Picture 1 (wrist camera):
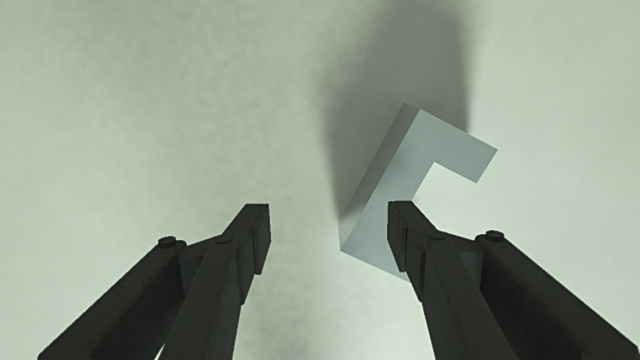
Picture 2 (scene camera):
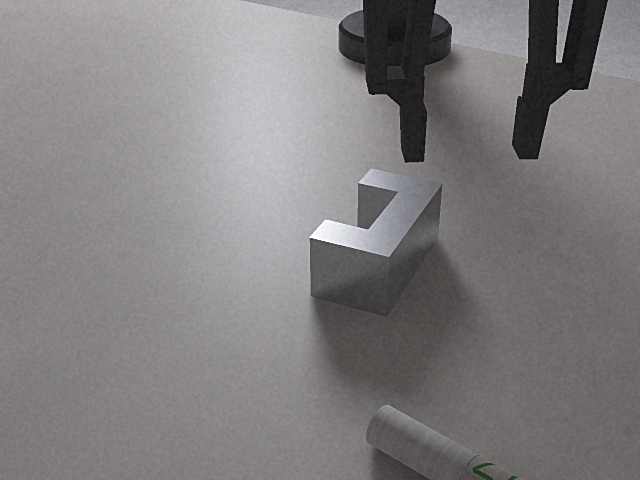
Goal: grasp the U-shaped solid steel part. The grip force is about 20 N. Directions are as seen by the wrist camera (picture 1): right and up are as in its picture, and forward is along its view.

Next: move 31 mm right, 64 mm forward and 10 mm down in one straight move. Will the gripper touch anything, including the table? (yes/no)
yes

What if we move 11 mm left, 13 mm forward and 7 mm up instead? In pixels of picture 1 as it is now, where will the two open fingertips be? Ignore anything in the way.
[248, 201] and [354, 199]

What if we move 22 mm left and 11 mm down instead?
[211, 252] and [327, 250]
